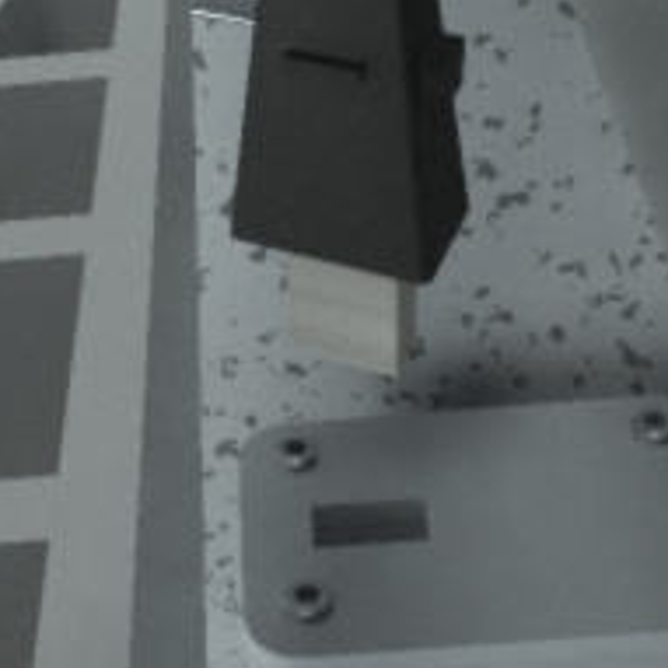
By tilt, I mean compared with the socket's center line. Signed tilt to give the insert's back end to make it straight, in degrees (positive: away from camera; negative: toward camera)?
+5°
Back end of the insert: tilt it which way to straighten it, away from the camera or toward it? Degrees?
Away from the camera, 5°
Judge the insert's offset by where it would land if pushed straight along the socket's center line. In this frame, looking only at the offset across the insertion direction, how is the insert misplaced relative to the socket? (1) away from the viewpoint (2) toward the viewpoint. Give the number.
2
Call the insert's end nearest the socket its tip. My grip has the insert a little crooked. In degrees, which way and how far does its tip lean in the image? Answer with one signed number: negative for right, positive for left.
3°
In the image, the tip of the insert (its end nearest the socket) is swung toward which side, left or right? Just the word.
left
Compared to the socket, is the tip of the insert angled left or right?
Left.
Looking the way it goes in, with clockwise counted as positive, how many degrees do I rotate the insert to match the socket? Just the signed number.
-25
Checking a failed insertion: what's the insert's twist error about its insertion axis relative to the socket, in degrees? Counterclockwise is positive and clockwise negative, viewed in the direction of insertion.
-25°
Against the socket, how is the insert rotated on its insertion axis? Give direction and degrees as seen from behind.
Clockwise 25°
